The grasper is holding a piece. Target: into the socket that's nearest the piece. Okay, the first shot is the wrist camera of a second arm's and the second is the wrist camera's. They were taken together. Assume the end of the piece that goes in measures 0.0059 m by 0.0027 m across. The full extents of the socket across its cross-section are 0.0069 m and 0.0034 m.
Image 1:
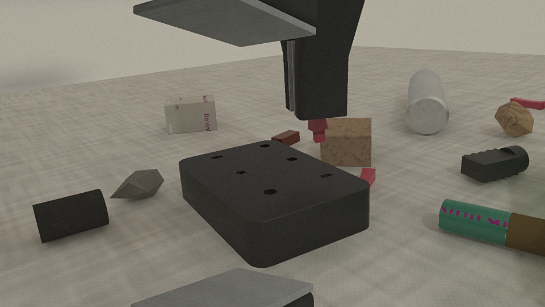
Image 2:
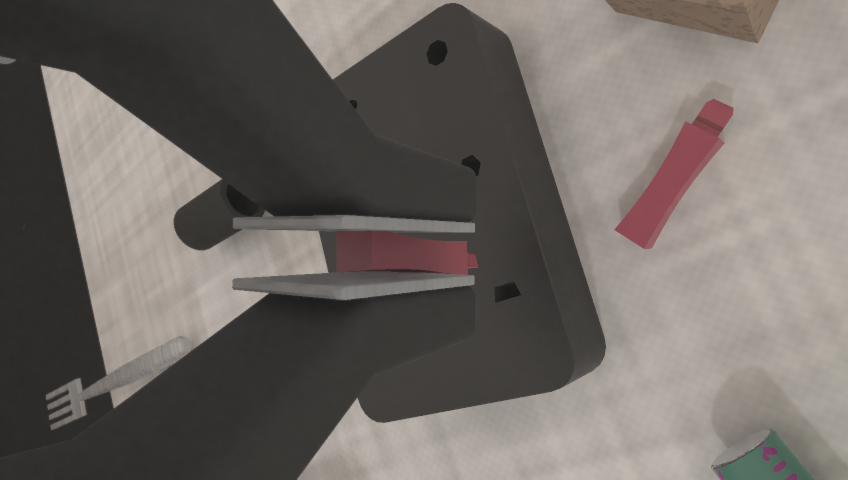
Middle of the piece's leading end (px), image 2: [468, 262]
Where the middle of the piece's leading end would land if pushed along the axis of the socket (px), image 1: [319, 170]
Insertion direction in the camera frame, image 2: [0.58, 0.00, 0.82]
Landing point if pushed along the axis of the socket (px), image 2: [502, 260]
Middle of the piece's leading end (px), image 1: [318, 142]
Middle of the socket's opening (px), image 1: [325, 175]
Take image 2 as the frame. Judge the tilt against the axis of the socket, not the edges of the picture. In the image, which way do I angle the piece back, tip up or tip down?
Tip up
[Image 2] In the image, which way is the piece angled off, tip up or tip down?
Tip down
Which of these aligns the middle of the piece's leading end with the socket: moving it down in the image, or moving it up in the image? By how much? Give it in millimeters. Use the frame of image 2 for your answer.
7 mm down
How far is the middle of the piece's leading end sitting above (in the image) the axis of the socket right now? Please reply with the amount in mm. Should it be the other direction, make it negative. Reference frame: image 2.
7
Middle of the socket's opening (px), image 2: [506, 291]
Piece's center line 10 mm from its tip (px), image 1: [317, 122]
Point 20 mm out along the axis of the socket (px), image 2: [459, 298]
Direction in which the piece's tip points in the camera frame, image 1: [0.11, 0.96, 0.24]
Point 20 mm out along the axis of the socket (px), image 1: [324, 135]
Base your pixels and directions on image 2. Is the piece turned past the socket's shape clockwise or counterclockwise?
clockwise
